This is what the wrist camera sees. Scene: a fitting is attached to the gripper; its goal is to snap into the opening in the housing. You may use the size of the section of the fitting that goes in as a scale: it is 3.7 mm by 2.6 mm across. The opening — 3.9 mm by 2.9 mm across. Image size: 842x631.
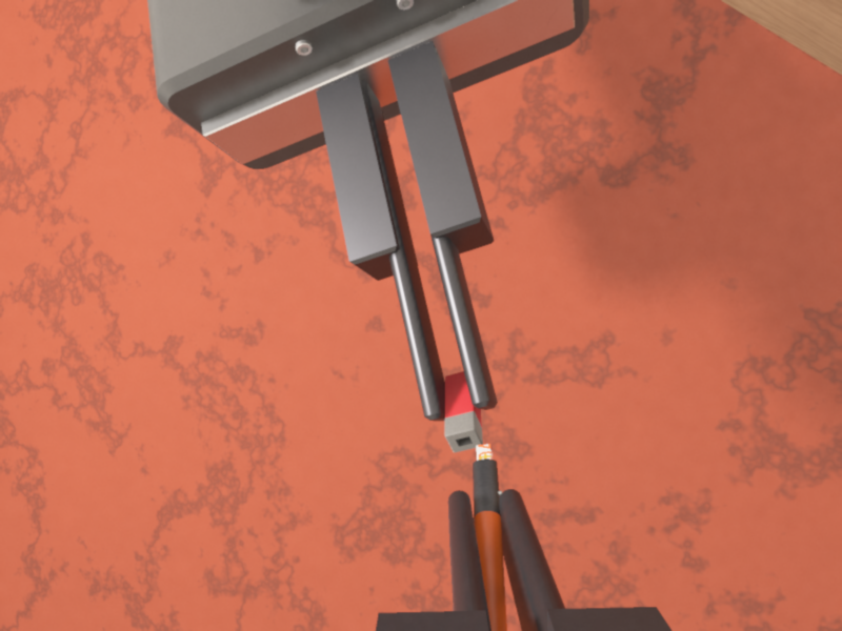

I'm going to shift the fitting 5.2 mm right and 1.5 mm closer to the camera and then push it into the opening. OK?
Not yet. That move goes the wrong way. Tilt the fitting's rear end 3.2 deg farther from the camera, pivoting on its tip. Twist it 10.1 deg counterclockwise, as seen from its rear end. Shift the fitting 5.2 mm left and 1.5 mm closer to the camera. Then guide it straight in.

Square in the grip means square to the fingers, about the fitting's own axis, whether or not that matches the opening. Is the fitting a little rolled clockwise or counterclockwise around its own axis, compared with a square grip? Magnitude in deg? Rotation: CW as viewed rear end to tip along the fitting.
counterclockwise, 8.9 deg
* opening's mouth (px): (464, 441)
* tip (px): (483, 447)
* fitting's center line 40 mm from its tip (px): (491, 591)
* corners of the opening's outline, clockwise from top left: (455, 439), (469, 436), (472, 443), (458, 446)
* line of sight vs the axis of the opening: 47.7 deg
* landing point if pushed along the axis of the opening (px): (483, 444)
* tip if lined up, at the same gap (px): (464, 444)
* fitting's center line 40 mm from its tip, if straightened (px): (494, 597)
